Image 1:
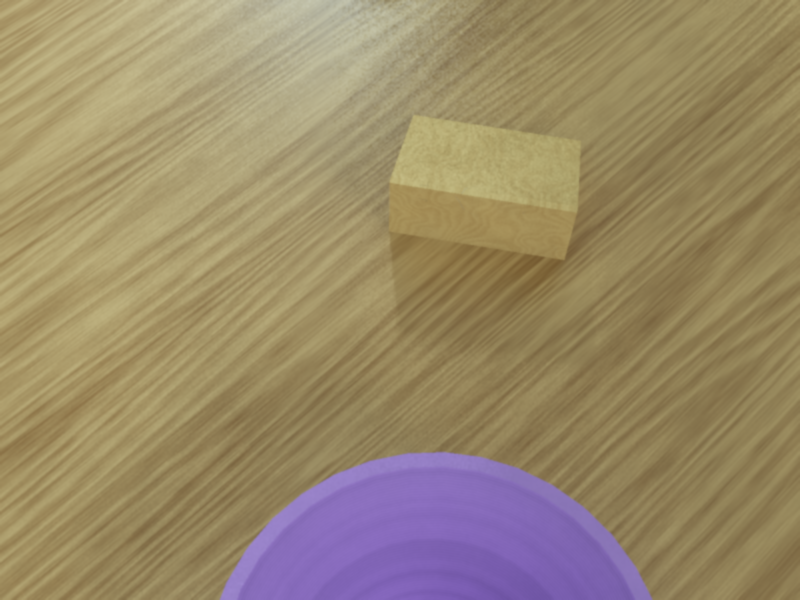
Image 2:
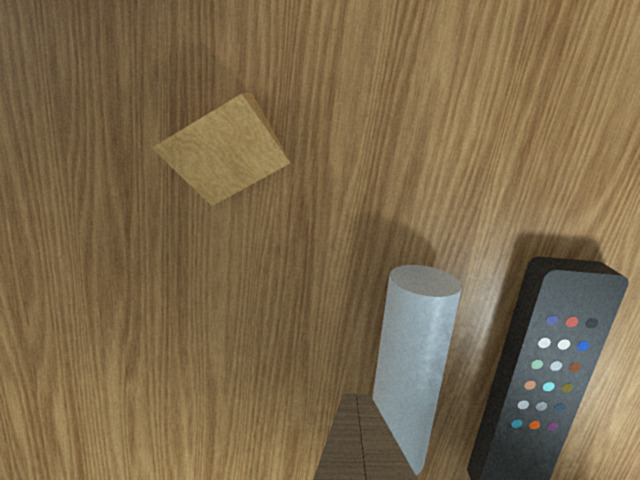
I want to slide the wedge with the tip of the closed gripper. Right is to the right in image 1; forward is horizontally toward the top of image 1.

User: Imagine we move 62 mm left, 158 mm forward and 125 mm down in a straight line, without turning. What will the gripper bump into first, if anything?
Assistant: The remote
